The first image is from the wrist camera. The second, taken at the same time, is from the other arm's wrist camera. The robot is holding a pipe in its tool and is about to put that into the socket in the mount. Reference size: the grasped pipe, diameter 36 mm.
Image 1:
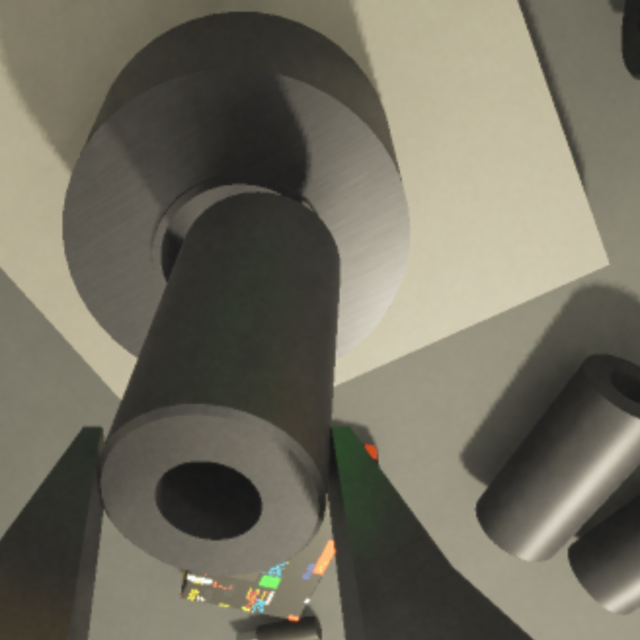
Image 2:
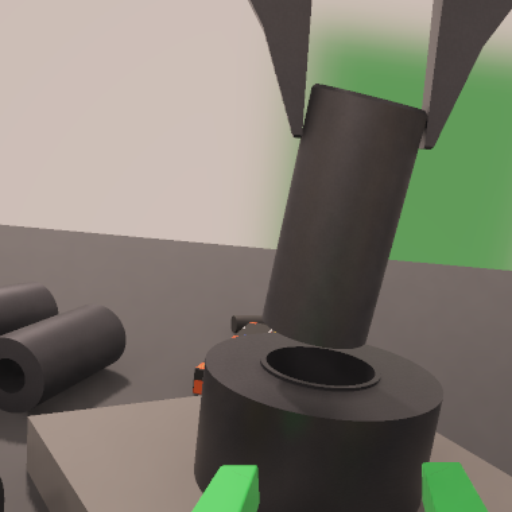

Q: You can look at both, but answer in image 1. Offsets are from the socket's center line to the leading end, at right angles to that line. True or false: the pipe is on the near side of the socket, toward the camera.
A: True
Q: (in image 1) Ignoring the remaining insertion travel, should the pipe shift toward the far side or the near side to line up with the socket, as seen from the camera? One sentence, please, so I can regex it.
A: It should shift toward the far side.
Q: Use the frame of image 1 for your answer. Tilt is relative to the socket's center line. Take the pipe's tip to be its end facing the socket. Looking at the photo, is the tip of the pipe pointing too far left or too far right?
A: It's pointing too far right.
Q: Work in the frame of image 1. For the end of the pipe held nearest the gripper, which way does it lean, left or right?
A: left
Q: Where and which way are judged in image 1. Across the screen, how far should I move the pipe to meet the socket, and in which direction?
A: 4.5 mm to the left
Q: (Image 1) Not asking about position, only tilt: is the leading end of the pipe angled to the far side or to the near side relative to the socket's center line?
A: Far side
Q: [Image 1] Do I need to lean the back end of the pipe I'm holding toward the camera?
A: No.
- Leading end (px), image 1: (259, 270)
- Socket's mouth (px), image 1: (240, 261)
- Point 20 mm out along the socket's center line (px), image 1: (236, 307)
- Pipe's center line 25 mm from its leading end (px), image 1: (246, 330)
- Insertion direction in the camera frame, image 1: [0.06, -0.69, 0.72]
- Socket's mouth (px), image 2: (320, 364)
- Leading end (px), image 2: (314, 327)
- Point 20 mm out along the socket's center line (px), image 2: (329, 310)
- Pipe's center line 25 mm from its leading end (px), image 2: (331, 256)
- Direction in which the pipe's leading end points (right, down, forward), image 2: [-0.23, 0.92, 0.32]
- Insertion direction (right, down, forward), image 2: [-0.15, 0.95, 0.29]
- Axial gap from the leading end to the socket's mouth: 15.1 mm
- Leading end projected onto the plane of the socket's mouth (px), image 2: (308, 369)
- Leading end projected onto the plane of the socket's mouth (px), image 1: (260, 237)
